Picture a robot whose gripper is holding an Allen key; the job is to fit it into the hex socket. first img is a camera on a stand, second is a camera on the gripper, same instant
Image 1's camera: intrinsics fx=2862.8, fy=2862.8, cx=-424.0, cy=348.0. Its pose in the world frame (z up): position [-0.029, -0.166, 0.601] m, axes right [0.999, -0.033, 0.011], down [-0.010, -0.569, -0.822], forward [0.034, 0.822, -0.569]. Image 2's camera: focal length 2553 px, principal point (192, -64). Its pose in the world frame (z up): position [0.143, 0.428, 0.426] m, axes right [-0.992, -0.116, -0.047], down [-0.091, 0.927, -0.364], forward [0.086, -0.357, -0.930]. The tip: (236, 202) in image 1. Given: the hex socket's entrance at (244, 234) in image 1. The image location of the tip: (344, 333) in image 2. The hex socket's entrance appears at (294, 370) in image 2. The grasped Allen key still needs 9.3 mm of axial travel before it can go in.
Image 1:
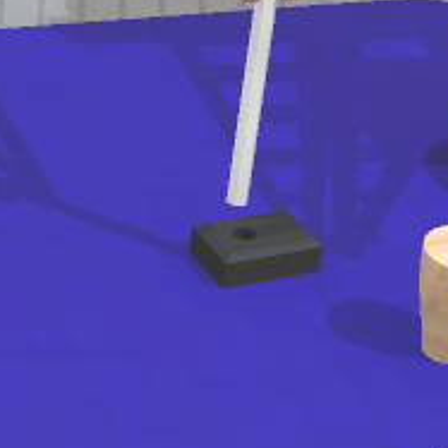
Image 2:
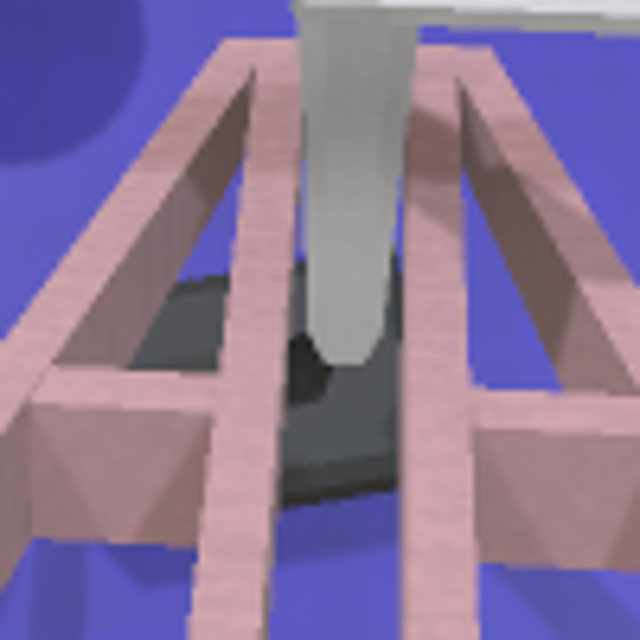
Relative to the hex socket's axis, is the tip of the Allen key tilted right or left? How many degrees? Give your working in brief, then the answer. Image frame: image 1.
Tip at (236, 202)
30 mm back along its center line: (253, 85)
If it were straight, that would be at (255, 88)
The difference has a component of 2.5 px left
At about 4.56 px/mm, that's 2.5 / 4.56 = 0.5 mm
Its tail end leans asin(0.5 / 30) = 1° that way, so its tip points right
So: 1° right

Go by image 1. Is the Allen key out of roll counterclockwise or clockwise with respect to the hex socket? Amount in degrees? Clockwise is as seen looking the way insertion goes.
13° clockwise

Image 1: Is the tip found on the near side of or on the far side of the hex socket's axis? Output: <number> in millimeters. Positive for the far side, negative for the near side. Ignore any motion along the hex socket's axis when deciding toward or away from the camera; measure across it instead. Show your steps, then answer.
Tip at (236, 202), hex socket at (244, 234)
Gap along the axis ≈ 9.3 mm
Pushed straight in, it lands at (231, 236)
Its miss has a component of 4.4 px to the near side
Scale that way ≈ 2.24 px/mm
Offset = 4.4 / 2.24 = 2.0 mm
So: -2.0

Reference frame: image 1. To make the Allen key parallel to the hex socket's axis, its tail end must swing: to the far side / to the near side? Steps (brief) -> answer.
If it were straight, the Allen key would be seen about 59° from end-on
It's seen about 62° from end-on
Its tail end leans 62 - 59 = 3° to the far side, so its tip points to the near side
So: near side

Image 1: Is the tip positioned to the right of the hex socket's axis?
no

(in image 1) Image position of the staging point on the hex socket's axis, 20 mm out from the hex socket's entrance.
(257, 160)

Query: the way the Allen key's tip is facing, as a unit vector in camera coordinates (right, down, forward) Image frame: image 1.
[-0.01, 0.85, 0.53]

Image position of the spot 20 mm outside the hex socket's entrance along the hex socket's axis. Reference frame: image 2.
(291, 306)

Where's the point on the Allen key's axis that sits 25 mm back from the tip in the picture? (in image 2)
(348, 260)

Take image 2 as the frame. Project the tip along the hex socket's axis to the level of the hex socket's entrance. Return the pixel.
(343, 362)
